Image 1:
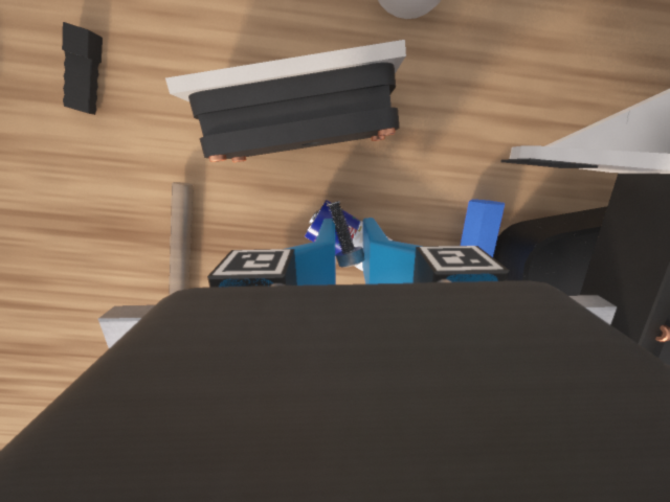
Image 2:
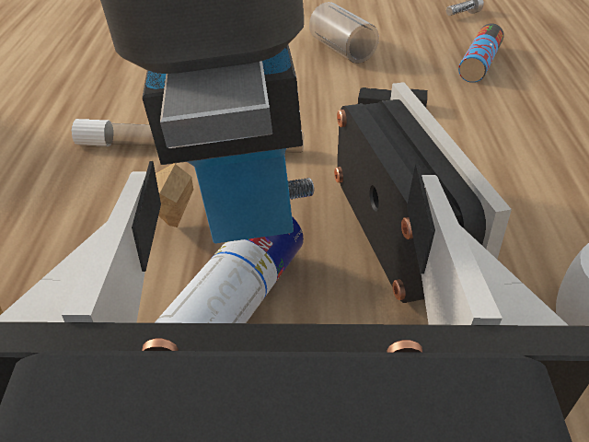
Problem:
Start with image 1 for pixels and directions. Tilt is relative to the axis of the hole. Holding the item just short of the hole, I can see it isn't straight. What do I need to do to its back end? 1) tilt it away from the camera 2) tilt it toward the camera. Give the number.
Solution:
1
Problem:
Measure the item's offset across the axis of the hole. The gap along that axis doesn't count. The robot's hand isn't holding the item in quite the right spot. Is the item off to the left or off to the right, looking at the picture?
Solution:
It's off to the right.
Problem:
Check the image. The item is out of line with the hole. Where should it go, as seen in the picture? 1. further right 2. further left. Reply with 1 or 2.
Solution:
2
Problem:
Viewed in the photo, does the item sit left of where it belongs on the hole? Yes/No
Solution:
No
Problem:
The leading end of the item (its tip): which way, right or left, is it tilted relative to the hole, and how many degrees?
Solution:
Left, 9°
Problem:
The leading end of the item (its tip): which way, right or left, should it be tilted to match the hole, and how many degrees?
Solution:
Right, 9°
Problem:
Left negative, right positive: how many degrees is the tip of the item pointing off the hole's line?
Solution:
-9°
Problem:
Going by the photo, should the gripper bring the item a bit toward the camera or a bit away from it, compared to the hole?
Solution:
A bit away from the camera, 13.2 mm.
